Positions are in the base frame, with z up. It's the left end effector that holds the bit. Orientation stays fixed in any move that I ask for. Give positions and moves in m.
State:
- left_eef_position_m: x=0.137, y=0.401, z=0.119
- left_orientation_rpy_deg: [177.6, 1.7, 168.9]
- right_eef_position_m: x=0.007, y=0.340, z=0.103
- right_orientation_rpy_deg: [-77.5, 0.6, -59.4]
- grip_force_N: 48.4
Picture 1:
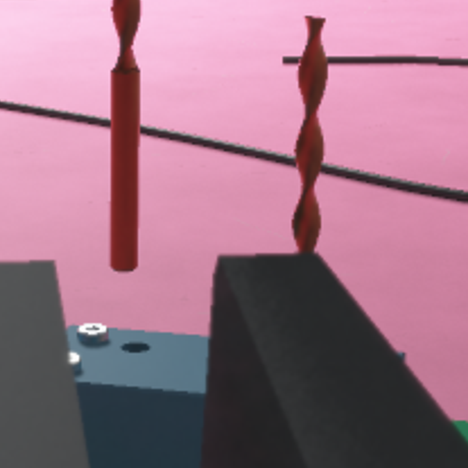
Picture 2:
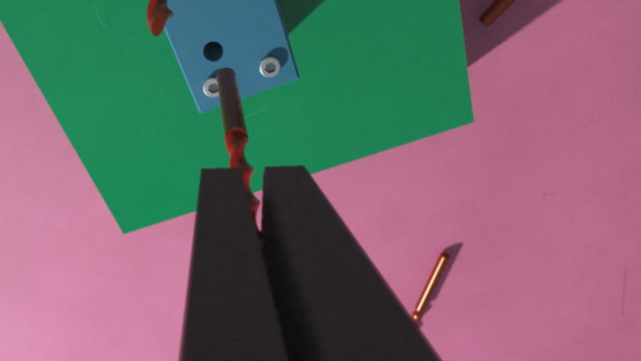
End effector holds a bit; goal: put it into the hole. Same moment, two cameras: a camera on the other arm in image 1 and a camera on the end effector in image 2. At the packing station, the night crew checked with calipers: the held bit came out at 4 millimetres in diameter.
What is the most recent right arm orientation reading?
[-77.5, 0.6, -59.4]
